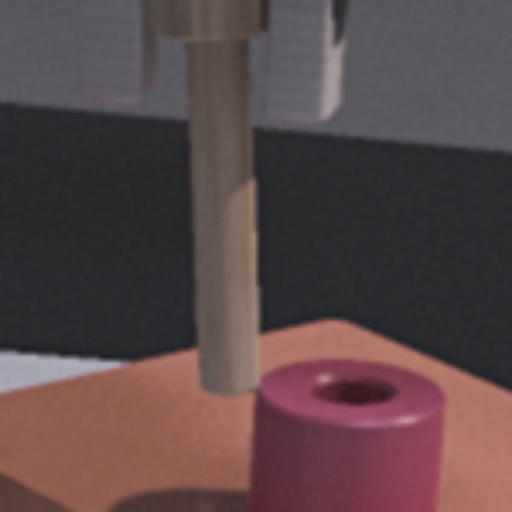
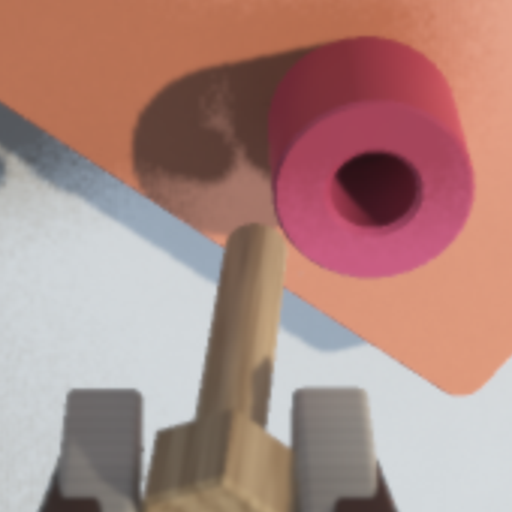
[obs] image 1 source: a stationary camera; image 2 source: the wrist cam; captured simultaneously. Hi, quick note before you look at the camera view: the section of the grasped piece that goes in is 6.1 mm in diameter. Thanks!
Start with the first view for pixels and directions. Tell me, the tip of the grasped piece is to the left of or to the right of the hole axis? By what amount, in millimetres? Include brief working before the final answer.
Leading end at (229, 389), hole at (350, 389)
Gap along the axis ≈ 0.4 mm
Pushed straight in, it lands at (229, 393)
Its miss has a component of 120.6 px to the left
Scale that way ≈ 9.97 px/mm
Offset = 120.6 / 9.97 = 12.1 mm
Answer: left, 12.1 mm

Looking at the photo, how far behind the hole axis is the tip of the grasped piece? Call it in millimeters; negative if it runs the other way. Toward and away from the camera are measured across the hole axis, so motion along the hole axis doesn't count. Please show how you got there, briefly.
The first view: leading end at (229, 389), hole at (350, 389)
The second view: leading end at (256, 247), hole at (373, 193)
Let g be the gap along the axis, d the offset away from the first view's camera, and s the offset to the right in the first view
s ≈ -12.1 mm
In the first view it looks -0.8 mm out along the axis: 0.94 g + 0.34 d + 0.01 s = -0.8
In the second view it looks 3.4 mm out along the axis: 0.48 g - 0.88 d - 0.03 s = 3.4
Solving: g = 0.4 mm, d = -3.2 mm
Answer: -3.2

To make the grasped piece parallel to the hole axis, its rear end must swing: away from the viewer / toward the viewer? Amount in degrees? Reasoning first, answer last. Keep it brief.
If it were straight, the grasped piece would be seen about 70° from end-on
It's seen about 72° from end-on
Its rear end leans 72 - 70 = 2° away from the viewer, so its leading end points toward the viewer
Answer: toward, 2°

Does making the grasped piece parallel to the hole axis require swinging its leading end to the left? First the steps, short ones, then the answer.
Leading end at (229, 389)
30 mm back along its center line: (219, 98)
If it were straight, that would be at (246, 101)
The difference has a component of 27.2 px to the left
At about 10.24 px/mm, that's 27.2 / 10.24 = 2.7 mm
Its rear end leans asin(2.7 / 30) = 5° that way, so its leading end points to the right
Answer: yes
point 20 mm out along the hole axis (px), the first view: (364, 199)
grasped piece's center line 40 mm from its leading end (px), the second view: (219, 495)
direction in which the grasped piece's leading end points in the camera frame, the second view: [0.12, -0.43, 0.89]
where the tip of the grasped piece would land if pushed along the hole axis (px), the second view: (256, 245)

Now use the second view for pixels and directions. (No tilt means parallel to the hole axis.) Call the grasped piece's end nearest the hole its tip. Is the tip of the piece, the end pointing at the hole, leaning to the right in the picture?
Yes

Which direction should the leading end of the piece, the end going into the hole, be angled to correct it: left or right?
left
